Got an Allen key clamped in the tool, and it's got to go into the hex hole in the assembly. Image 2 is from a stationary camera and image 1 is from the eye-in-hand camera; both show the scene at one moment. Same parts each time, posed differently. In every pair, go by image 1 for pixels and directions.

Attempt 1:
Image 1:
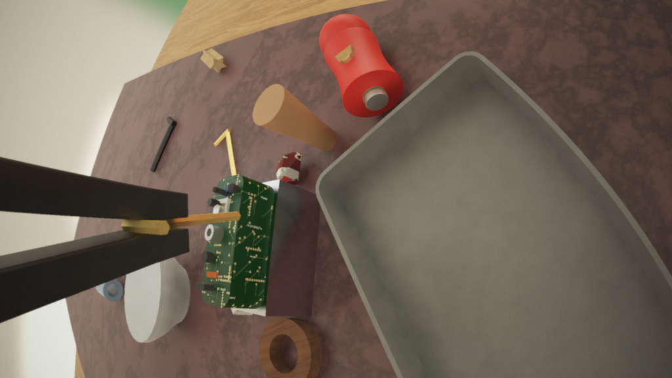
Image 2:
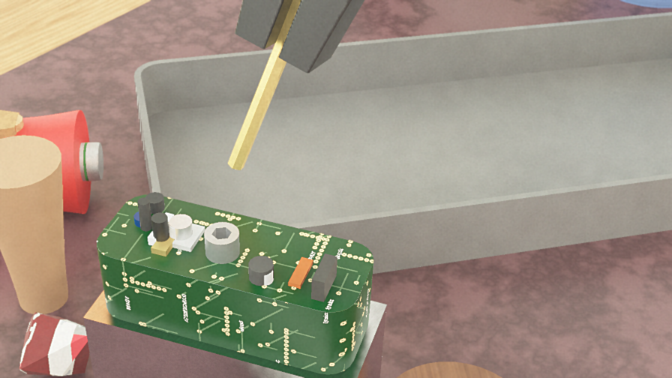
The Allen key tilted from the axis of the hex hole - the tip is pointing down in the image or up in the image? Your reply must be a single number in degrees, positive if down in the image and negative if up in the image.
-14
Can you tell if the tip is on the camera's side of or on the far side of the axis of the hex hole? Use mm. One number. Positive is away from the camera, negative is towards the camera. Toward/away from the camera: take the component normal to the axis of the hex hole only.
-24.4
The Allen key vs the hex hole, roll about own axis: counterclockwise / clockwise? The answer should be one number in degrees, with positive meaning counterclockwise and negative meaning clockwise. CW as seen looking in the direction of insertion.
-3
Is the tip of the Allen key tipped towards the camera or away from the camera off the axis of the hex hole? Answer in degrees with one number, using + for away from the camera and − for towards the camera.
16
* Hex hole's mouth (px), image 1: (209, 232)
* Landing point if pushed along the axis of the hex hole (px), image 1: (239, 216)
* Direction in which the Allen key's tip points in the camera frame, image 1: [0.40, 0.00, 0.91]

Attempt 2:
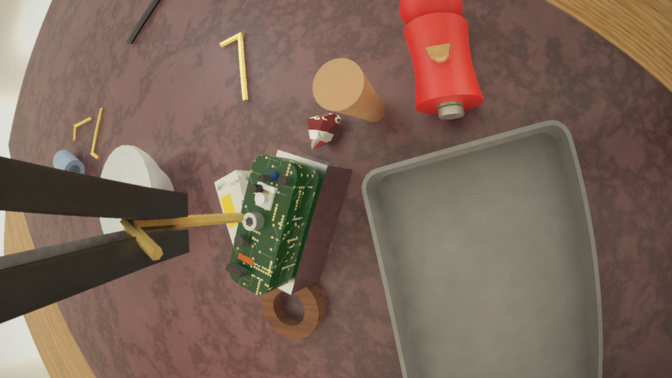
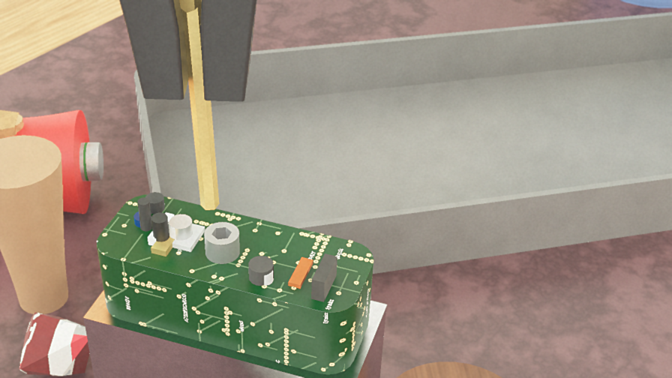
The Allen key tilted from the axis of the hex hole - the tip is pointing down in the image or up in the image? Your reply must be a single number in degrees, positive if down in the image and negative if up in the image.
1
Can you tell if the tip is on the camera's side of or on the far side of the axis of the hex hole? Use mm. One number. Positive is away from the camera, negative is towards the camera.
-1.8
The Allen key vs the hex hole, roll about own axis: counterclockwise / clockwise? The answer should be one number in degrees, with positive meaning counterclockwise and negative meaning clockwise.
-4
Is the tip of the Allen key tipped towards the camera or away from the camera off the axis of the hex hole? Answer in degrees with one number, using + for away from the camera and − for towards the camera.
-3
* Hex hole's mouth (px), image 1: (249, 221)
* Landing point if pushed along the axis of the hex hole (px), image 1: (251, 216)
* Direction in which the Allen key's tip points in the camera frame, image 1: [0.46, 0.01, 0.89]

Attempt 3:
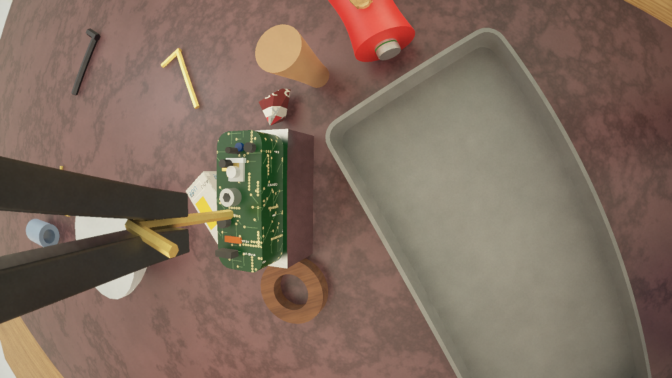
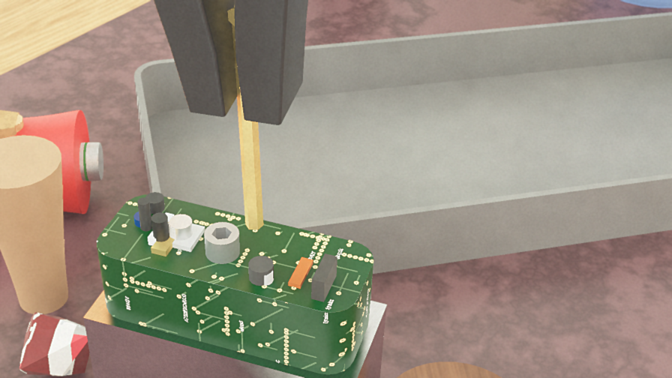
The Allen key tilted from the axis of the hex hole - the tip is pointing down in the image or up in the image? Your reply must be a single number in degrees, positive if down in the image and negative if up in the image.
2
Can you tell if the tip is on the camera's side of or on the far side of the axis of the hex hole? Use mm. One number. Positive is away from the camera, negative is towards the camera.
-2.2
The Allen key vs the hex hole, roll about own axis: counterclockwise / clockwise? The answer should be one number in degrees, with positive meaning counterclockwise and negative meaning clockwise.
-16
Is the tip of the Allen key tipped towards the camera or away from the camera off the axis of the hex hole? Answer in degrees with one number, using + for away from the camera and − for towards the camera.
1
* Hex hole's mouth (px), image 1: (226, 197)
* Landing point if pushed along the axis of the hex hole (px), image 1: (232, 213)
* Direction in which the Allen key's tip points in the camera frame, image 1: [0.30, -0.01, 0.95]

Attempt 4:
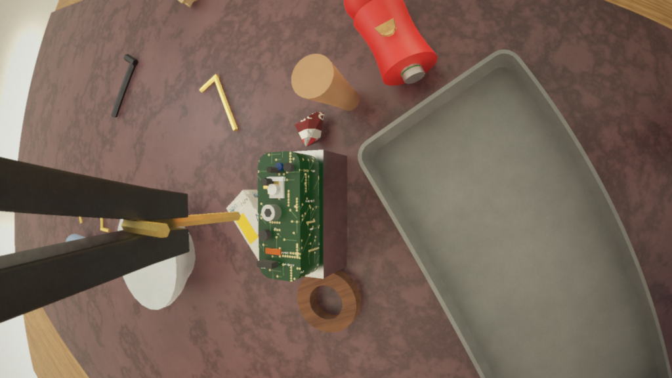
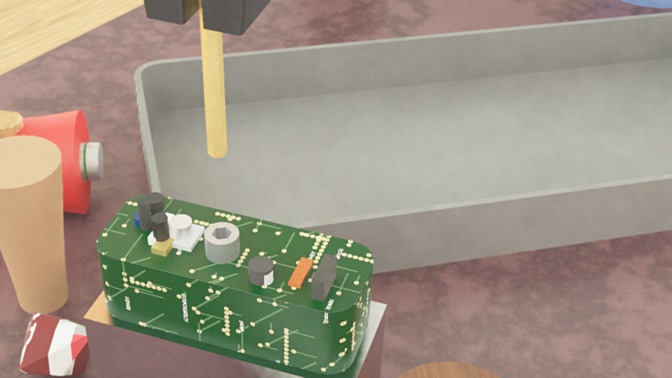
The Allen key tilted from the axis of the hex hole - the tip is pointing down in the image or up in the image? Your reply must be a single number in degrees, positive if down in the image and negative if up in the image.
0
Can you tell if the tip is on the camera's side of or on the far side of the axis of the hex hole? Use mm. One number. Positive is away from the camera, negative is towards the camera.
0.0
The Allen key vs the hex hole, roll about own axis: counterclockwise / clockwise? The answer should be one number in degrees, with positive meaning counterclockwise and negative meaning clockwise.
0
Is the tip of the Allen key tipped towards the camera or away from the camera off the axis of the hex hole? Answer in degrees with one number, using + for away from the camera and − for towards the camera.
0
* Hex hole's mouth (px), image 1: (267, 212)
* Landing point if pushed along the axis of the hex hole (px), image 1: (267, 212)
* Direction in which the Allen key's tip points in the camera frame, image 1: [0.40, 0.00, 0.91]

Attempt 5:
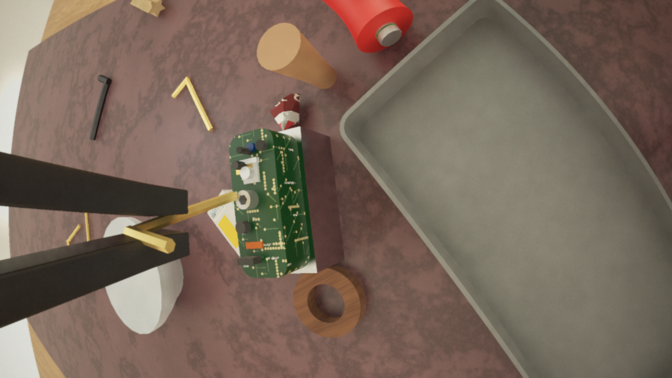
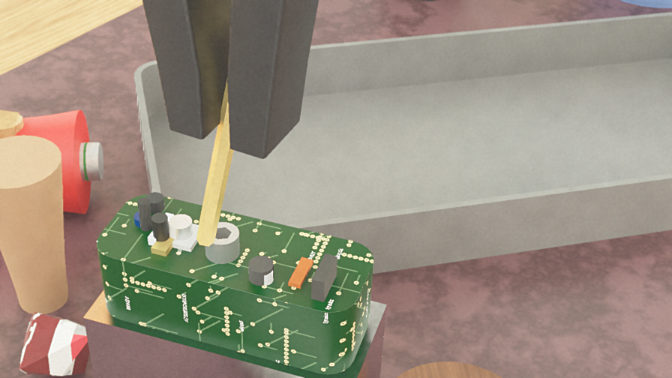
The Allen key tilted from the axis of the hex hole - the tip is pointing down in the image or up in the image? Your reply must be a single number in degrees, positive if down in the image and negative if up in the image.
-12
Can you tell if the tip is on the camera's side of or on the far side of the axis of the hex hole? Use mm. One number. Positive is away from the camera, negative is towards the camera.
4.9
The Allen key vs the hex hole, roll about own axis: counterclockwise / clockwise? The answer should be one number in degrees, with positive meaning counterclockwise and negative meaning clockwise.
-14
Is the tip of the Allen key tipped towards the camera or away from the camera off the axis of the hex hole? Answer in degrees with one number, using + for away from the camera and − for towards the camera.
2
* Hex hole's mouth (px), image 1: (242, 199)
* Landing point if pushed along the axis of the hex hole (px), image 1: (234, 195)
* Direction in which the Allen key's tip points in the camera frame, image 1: [0.36, -0.20, 0.91]

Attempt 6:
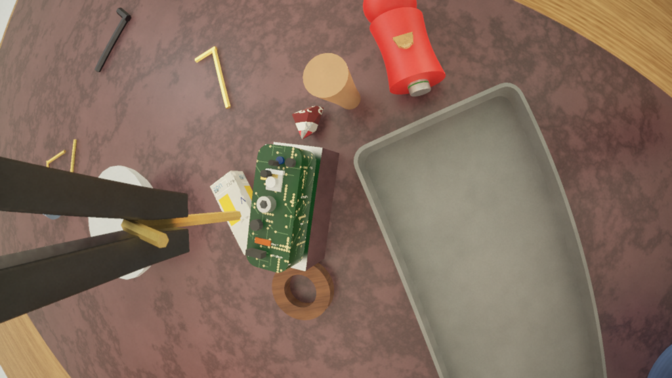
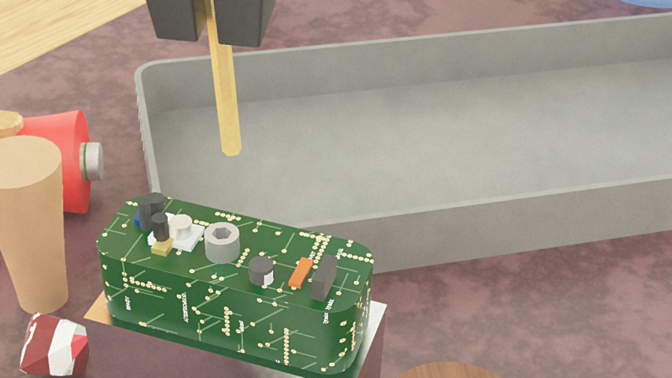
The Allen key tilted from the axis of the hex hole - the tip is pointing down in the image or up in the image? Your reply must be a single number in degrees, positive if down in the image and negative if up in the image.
2
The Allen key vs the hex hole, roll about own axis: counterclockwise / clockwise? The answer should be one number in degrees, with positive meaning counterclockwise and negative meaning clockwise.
1
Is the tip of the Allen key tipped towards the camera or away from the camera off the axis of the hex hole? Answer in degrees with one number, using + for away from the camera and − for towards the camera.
-8
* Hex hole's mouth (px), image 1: (263, 204)
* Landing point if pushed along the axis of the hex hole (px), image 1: (264, 210)
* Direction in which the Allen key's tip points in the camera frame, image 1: [0.42, -0.01, 0.91]
